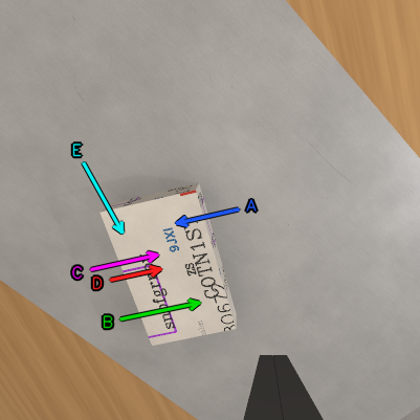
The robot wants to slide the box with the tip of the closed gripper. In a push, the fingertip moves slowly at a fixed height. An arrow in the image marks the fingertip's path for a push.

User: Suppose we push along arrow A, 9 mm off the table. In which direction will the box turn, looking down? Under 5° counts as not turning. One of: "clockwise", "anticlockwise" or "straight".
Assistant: anticlockwise

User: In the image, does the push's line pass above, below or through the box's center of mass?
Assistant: Above it

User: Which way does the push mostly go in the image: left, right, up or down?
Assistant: left

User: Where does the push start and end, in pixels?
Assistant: From (237, 209) to (177, 223)
